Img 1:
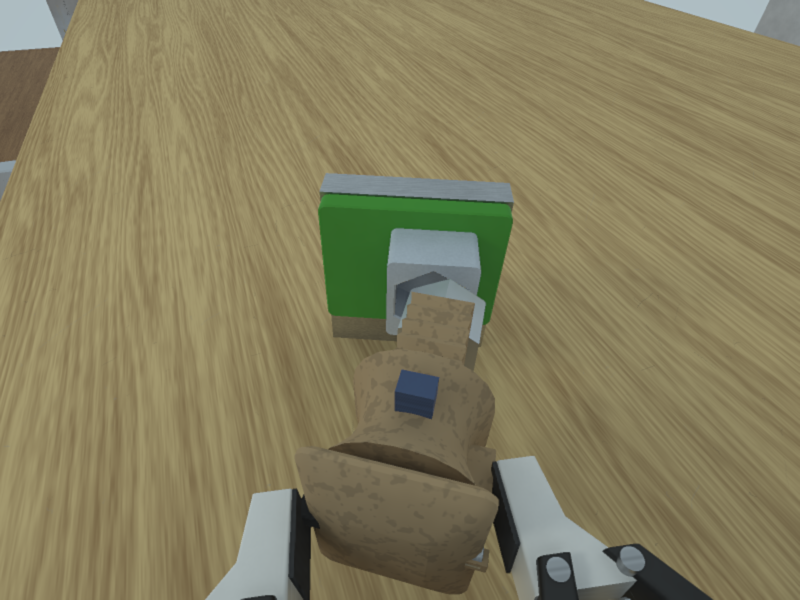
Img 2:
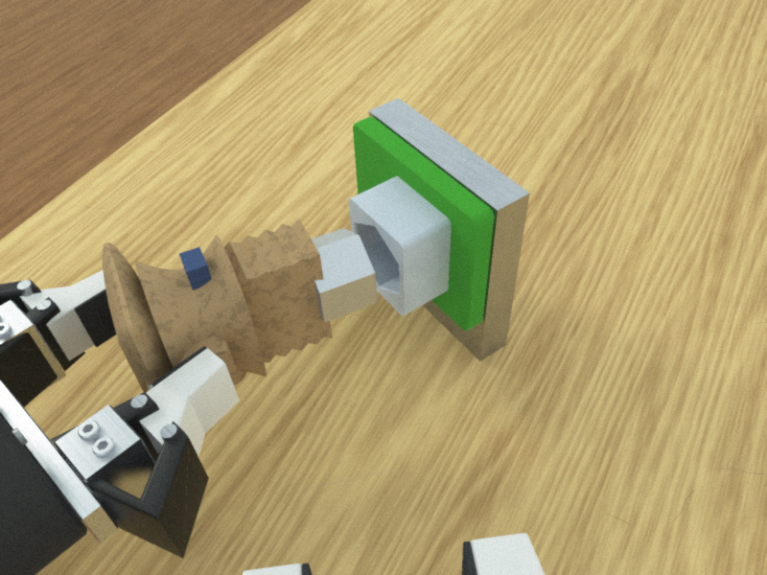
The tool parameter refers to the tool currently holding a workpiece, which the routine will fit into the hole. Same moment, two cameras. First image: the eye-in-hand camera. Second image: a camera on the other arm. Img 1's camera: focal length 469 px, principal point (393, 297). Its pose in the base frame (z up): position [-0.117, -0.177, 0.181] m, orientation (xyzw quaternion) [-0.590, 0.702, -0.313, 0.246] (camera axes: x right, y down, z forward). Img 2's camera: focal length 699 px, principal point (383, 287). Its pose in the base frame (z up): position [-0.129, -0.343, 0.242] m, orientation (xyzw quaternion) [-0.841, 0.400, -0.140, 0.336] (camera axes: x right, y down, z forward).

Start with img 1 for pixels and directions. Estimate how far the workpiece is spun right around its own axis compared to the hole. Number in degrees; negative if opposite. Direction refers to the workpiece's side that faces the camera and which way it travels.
-1
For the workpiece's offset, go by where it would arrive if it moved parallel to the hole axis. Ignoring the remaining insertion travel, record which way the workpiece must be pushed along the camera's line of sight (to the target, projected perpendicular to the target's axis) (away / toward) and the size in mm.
Away, 7 mm
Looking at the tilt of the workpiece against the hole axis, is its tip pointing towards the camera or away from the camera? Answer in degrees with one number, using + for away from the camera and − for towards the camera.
1
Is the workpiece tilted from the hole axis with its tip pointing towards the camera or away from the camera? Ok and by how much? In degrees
1° away
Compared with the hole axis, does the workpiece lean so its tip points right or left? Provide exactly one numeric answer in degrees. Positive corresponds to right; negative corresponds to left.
11
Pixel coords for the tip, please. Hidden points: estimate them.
(446, 309)
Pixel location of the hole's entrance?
(430, 303)
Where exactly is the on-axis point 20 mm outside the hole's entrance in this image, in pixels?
(429, 342)
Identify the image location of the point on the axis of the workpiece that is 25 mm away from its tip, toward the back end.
(433, 362)
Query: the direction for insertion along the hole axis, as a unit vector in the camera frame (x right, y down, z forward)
[0.07, -0.68, 0.73]
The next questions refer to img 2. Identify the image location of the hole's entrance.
(376, 258)
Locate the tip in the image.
(361, 264)
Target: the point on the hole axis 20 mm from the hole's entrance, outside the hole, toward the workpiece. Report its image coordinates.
(331, 282)
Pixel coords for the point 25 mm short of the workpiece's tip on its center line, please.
(296, 288)
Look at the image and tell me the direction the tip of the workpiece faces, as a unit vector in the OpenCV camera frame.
[0.90, -0.34, 0.26]
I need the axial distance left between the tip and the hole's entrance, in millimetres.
10
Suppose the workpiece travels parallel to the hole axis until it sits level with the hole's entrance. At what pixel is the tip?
(384, 252)
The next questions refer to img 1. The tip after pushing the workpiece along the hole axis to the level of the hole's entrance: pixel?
(446, 290)
